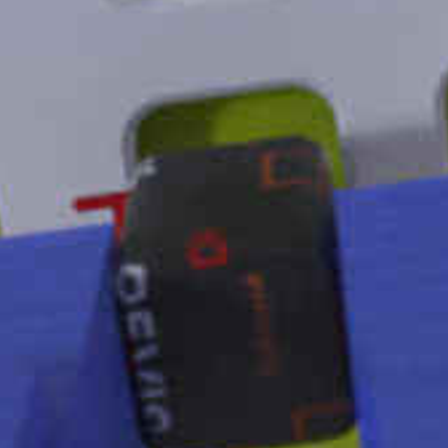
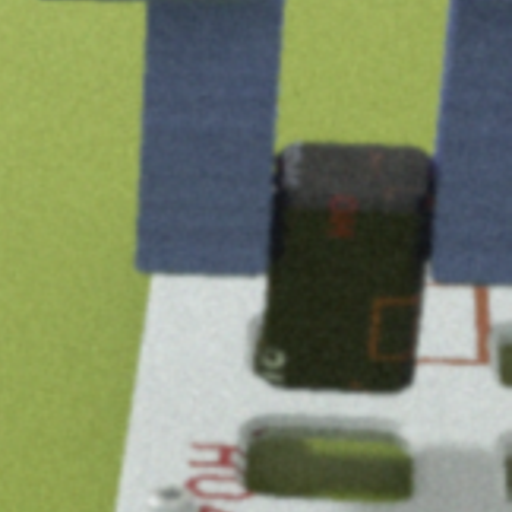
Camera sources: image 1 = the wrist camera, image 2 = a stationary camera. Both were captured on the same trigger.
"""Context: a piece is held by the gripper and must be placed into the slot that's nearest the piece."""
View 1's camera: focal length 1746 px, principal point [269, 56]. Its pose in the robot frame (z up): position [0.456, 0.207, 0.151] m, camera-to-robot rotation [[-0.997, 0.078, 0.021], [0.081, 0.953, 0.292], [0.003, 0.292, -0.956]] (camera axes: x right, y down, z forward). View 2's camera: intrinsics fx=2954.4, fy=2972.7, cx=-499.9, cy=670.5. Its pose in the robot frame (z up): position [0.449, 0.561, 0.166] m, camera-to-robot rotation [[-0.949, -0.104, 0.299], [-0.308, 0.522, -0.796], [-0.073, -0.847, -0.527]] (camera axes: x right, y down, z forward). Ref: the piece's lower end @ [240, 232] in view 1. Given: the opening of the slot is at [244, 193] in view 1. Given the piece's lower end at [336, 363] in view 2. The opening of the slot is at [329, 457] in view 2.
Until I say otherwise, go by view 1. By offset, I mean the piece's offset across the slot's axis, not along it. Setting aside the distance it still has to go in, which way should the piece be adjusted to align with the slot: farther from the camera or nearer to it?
Farther
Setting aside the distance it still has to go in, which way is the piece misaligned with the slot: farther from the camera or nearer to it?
Nearer
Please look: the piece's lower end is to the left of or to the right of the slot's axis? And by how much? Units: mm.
left, 0.2 mm
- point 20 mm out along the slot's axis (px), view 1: [241, 289]
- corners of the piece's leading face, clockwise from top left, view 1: [139, 164], [314, 139], [337, 299], [168, 322]
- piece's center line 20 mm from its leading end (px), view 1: [239, 341]
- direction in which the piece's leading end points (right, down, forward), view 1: [-0.01, -0.29, 0.96]
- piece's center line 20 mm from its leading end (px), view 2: [352, 189]
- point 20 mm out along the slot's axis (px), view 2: [343, 289]
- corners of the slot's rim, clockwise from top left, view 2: [248, 415], [413, 423], [414, 501], [241, 492]
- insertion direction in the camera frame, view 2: [0.07, 0.85, 0.53]
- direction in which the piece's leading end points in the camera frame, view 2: [0.06, 0.85, 0.53]
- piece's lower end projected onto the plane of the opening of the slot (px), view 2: [328, 453]
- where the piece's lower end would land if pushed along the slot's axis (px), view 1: [241, 184]
